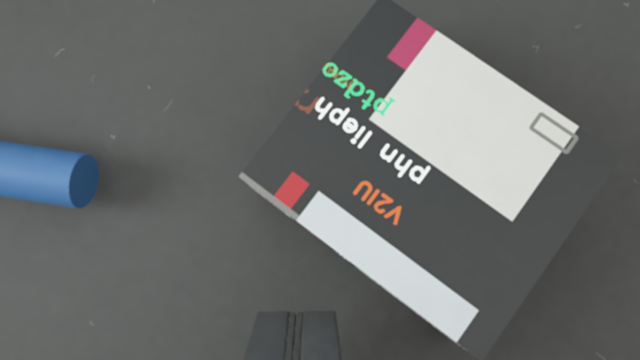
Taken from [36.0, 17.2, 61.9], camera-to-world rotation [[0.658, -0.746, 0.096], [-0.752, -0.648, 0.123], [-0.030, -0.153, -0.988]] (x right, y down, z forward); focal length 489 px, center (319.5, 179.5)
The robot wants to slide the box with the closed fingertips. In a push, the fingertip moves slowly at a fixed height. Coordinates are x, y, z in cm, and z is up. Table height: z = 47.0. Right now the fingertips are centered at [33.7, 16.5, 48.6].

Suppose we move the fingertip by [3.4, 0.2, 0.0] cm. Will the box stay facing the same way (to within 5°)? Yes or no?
Yes
